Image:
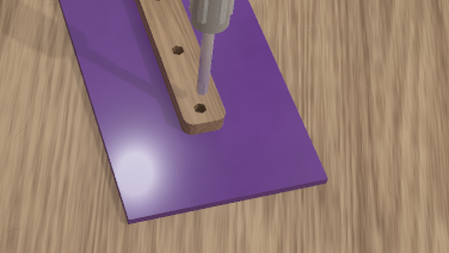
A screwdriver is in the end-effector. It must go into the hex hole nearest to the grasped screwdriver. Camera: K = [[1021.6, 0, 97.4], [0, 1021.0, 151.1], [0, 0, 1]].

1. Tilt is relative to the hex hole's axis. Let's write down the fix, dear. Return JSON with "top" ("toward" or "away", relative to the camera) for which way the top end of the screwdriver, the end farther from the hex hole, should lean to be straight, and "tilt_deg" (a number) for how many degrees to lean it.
{"top": "toward", "tilt_deg": 6.3}
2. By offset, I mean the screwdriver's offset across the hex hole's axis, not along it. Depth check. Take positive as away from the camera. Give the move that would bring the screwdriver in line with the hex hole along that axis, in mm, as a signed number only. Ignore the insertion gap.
-3.7
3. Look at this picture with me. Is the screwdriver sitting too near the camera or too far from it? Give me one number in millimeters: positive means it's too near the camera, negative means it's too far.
-3.7 mm
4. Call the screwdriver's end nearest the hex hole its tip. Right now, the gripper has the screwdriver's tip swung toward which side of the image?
Right
